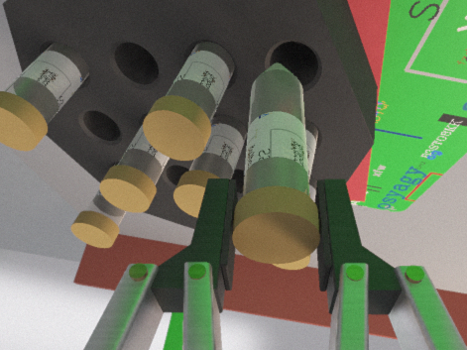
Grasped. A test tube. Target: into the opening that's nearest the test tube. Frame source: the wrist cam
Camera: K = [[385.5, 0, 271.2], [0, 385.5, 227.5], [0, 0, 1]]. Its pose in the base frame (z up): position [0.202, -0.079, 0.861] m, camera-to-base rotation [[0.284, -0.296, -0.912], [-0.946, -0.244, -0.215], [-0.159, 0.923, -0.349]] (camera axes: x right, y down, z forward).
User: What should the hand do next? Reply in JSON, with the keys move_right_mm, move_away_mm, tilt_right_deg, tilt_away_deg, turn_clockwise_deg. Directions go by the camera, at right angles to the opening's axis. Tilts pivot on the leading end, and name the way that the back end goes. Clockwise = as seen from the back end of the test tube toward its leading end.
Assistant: {"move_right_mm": 6.8, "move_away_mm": 2.6, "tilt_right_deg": -10, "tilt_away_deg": 4, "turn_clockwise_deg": 0}

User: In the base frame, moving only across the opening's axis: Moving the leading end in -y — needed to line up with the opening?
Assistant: yes

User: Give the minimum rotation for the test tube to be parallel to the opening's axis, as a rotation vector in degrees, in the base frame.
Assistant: [-9, -5, 3]

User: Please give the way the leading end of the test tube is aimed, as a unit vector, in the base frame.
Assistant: [-0.32, 0.05, -0.95]

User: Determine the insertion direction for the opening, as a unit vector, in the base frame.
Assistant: [-0.24, -0.12, -0.96]
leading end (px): (277, 68)
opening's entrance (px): (293, 67)
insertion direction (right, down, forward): [0.19, -0.79, 0.58]
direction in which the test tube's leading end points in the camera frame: [0.01, -0.79, 0.61]
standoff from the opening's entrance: 0.0092 m
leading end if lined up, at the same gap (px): (289, 78)
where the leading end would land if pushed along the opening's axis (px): (280, 57)
